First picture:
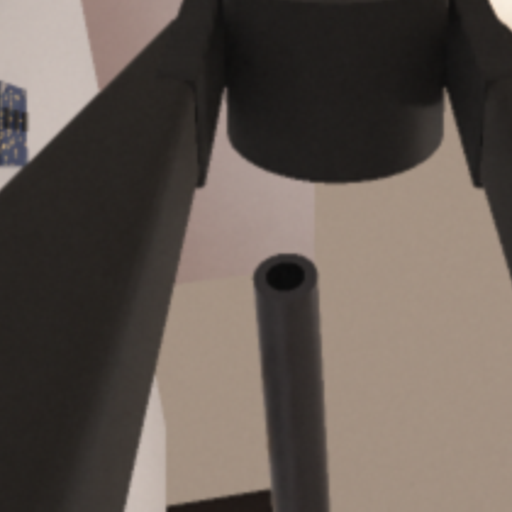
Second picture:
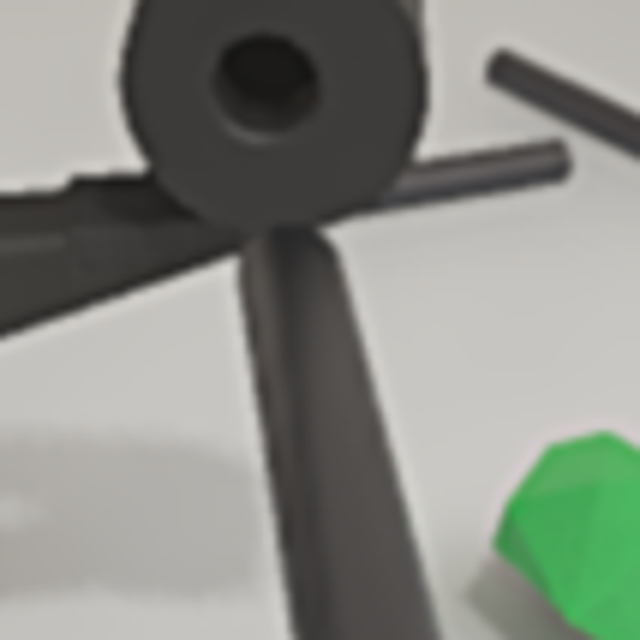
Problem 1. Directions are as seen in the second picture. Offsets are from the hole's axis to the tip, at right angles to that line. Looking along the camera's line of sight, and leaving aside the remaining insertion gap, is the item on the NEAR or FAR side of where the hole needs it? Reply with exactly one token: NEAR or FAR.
FAR

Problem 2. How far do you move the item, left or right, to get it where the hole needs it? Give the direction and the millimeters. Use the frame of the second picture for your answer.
4.5 mm left

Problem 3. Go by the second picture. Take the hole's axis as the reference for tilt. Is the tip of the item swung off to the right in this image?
No.

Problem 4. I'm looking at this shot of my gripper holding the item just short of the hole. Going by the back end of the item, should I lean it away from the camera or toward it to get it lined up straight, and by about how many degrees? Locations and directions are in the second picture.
Away from the camera, 3°
